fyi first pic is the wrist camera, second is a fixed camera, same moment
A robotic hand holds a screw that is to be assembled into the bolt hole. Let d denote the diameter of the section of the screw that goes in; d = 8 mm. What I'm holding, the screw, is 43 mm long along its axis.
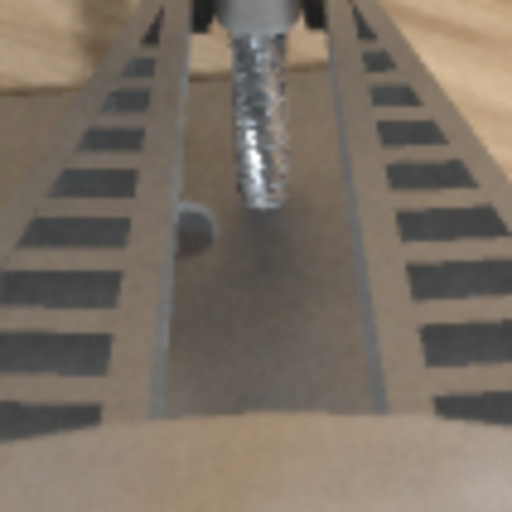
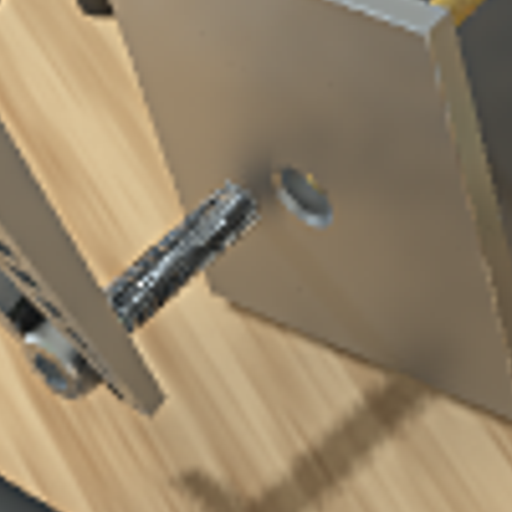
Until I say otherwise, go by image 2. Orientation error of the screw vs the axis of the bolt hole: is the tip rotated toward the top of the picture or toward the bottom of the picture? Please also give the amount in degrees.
3° down

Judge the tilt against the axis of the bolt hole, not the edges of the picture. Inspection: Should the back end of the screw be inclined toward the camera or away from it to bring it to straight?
The back end should be inclined 2° toward the camera.

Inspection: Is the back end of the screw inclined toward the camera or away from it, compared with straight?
The back end is inclined 2° away from the camera.

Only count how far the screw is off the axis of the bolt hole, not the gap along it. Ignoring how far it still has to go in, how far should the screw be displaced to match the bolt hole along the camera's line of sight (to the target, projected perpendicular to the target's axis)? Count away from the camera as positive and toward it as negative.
-12.3 mm

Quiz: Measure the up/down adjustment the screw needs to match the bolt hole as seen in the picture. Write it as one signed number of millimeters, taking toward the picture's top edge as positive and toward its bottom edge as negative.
-5.7 mm

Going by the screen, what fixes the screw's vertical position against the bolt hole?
Bring it lower
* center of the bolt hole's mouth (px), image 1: [181, 229]
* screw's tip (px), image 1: [262, 191]
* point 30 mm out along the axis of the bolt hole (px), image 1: [155, 85]
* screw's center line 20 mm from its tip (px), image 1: [259, 96]
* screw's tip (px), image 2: [242, 202]
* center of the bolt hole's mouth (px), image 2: [302, 197]
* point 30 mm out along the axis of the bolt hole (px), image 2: [180, 318]
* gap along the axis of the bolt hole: 1.4 mm
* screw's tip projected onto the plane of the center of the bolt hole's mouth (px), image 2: [247, 196]
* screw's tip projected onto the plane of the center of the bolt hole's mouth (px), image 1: [263, 197]
